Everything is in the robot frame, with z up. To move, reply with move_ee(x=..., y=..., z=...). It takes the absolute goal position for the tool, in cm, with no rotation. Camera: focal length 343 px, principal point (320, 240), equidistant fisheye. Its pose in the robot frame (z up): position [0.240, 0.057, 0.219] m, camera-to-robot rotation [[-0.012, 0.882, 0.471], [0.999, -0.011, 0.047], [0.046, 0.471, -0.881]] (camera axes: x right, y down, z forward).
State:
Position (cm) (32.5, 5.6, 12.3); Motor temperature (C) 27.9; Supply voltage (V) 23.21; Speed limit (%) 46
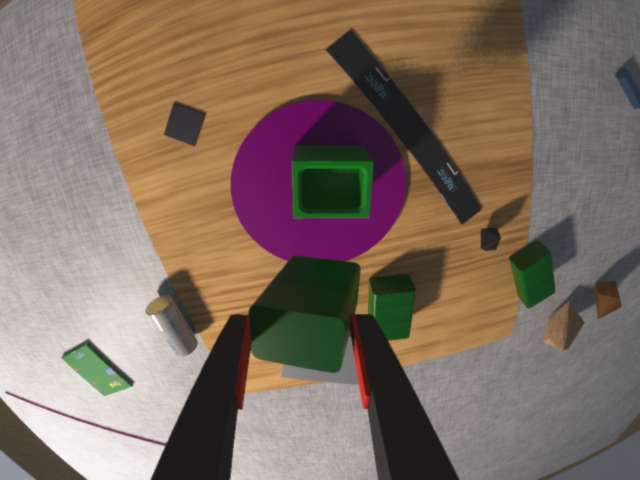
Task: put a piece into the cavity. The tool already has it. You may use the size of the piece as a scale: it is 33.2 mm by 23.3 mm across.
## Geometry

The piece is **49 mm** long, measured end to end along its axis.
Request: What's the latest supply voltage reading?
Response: 23.21 V
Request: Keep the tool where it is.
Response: move_ee(x=32.5, y=5.6, z=12.3)
